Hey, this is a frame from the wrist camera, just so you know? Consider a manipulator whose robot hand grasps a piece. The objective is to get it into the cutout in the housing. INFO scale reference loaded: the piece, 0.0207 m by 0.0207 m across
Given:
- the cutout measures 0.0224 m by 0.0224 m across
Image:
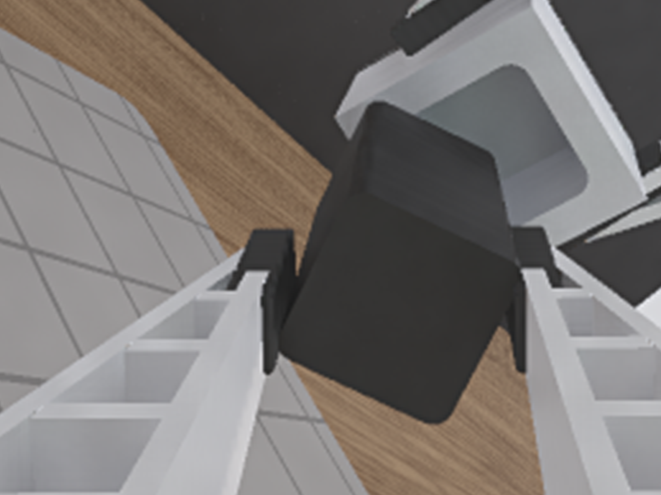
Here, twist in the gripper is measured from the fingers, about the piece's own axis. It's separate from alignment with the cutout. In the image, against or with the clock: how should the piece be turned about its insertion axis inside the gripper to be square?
against the clock

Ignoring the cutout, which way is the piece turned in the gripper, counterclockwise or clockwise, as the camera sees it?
It's turned clockwise in the gripper.

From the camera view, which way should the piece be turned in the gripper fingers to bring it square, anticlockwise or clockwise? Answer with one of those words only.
anticlockwise

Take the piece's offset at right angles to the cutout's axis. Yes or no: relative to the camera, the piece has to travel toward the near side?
Yes

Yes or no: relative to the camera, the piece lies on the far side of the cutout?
Yes

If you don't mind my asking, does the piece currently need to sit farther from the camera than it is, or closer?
closer

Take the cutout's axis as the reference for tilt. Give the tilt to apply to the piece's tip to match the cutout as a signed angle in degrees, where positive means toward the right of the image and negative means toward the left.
+4°

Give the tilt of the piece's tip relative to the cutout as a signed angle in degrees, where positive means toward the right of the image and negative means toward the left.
-4°

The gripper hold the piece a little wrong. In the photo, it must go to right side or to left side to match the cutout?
Right side

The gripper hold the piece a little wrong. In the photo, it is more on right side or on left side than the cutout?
Left side

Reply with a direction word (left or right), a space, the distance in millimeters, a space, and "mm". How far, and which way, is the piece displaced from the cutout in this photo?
left 11.4 mm

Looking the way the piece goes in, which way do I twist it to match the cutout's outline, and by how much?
Clockwise, 33°

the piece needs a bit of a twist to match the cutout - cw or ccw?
cw

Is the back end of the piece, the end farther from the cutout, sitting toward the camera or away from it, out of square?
Toward the camera

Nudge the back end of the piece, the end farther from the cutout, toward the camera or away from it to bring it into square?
Away from it

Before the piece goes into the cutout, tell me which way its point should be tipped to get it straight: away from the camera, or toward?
Toward
